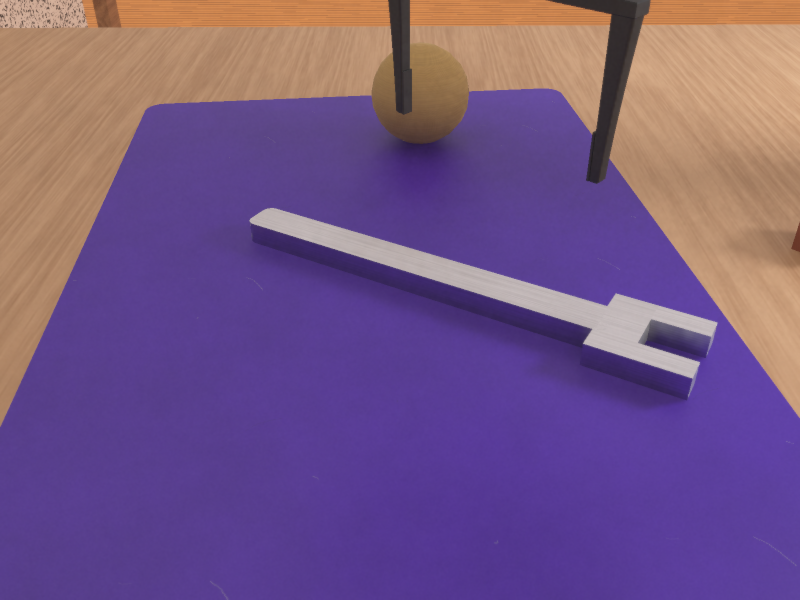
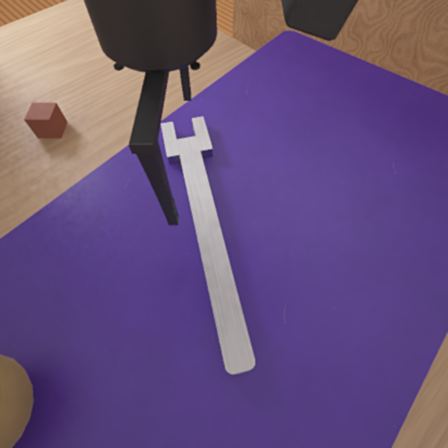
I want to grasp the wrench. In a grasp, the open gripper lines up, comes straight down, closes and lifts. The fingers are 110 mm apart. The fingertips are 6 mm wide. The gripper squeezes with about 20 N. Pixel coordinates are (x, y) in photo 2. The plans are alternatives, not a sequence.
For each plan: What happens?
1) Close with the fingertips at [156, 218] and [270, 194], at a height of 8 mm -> It's held firmly, and lifts cleanly.
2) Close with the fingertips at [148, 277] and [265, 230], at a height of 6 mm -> It swings in the fingers, since they grip too far from its center of mass.
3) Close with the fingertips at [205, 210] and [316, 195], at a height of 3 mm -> A finger hits the wrench on the way in.
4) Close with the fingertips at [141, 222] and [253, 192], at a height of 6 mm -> It's held firmly, and lifts cleanly.
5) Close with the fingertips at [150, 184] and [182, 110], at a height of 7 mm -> It swings in the fingers, since they grip too far from its center of mass.
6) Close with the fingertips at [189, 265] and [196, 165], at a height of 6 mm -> A finger hits the wrench on the way in.
